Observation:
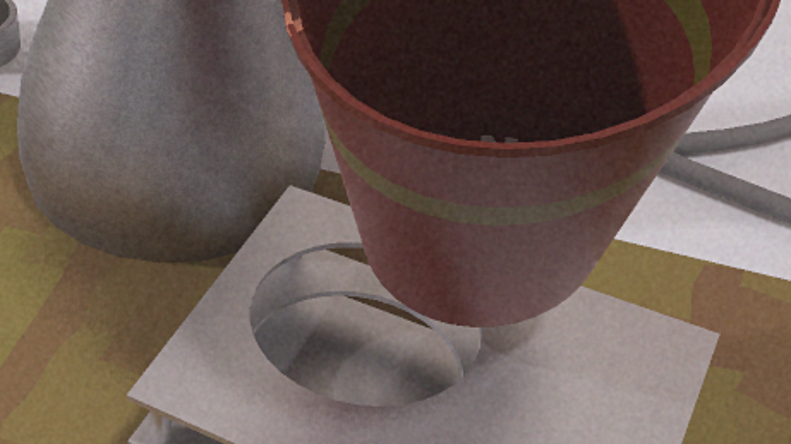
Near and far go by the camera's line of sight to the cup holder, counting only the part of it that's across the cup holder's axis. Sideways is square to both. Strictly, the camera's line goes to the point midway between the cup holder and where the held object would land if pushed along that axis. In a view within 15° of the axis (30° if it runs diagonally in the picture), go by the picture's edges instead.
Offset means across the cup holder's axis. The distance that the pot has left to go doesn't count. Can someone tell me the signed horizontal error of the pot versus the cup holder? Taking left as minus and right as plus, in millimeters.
+19 mm
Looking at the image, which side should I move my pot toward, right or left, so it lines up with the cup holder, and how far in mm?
Left, 19 mm
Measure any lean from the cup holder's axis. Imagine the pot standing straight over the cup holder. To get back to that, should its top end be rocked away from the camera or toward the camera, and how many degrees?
Away from the camera, 17 degrees.
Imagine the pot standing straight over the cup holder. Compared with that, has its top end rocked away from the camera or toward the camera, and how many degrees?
Toward the camera, 17 degrees.
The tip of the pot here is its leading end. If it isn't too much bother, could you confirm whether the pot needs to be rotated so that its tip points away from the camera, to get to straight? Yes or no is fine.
No
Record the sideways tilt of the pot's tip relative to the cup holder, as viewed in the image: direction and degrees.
Right, 6°
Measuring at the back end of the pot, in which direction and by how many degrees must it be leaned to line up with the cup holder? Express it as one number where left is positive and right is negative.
-6°
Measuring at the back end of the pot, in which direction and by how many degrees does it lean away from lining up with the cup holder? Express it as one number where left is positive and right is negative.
+6°
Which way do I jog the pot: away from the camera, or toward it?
toward
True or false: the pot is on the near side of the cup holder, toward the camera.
False
